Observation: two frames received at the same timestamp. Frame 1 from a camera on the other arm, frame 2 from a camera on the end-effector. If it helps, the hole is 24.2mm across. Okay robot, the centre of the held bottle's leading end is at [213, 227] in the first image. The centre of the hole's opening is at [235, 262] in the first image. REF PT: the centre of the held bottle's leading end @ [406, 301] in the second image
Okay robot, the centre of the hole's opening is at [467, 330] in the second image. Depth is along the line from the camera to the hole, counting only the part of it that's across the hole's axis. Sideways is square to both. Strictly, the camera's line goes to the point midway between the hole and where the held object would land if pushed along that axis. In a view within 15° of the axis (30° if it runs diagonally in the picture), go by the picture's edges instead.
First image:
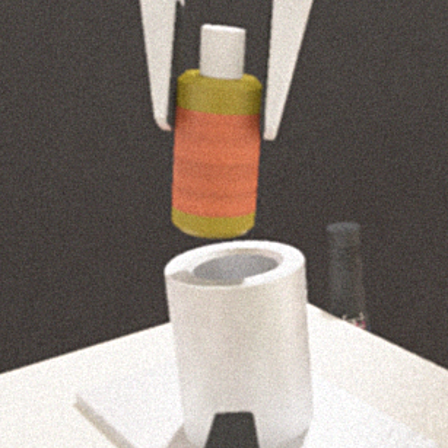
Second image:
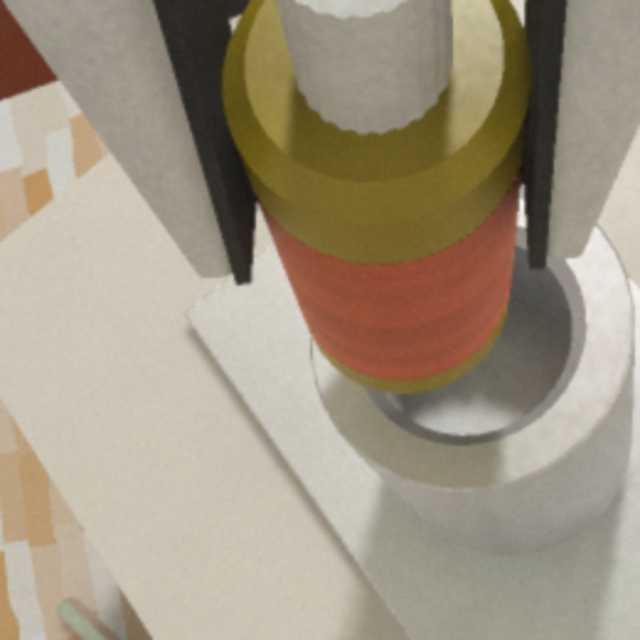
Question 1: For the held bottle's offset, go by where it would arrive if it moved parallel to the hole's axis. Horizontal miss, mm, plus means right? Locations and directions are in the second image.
-5 mm

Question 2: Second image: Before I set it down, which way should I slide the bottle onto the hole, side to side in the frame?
Right

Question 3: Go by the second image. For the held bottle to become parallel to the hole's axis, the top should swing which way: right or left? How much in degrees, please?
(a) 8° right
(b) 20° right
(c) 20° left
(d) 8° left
d
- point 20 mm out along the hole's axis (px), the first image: [228, 194]
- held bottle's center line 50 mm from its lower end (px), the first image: [222, 45]
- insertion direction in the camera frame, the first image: [0.02, 0.95, 0.31]
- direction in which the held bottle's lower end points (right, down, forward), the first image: [-0.13, 0.95, 0.29]
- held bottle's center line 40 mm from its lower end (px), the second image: [375, 78]
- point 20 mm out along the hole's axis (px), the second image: [437, 258]
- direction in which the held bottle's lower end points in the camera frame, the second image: [0.07, 0.12, 0.99]
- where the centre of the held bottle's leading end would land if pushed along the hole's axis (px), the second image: [424, 335]
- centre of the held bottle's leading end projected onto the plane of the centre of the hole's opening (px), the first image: [216, 264]

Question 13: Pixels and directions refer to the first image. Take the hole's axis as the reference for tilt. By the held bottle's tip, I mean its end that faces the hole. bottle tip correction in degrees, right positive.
8

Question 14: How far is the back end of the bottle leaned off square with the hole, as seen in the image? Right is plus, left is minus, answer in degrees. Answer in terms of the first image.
8°
